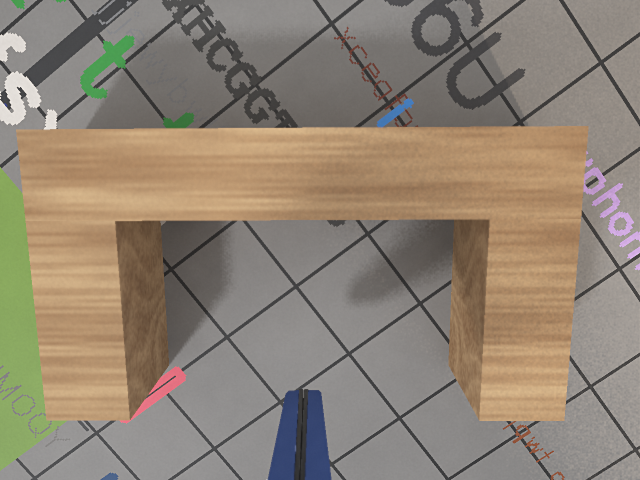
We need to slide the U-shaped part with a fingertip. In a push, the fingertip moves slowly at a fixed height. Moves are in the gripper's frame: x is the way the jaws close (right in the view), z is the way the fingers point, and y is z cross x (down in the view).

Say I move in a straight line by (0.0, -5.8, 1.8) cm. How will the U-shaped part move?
It slides along with almost no turn.
